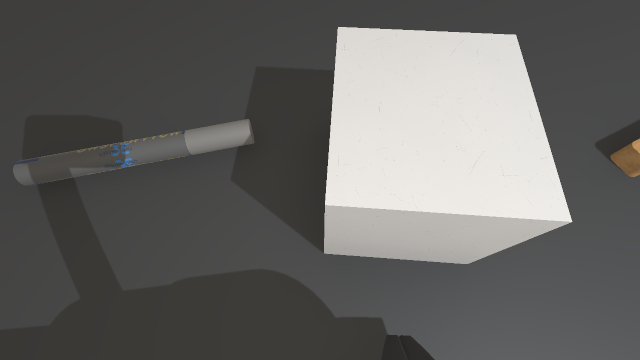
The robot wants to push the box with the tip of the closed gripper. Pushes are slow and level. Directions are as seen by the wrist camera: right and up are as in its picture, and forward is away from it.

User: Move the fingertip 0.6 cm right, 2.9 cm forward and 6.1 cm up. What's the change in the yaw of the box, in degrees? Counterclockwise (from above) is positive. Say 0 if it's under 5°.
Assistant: 0

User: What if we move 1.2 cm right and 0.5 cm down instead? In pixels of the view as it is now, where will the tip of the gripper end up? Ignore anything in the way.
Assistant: (423, 356)

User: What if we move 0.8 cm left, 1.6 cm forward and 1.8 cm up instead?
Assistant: (374, 293)

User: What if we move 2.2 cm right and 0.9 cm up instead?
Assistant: (444, 326)
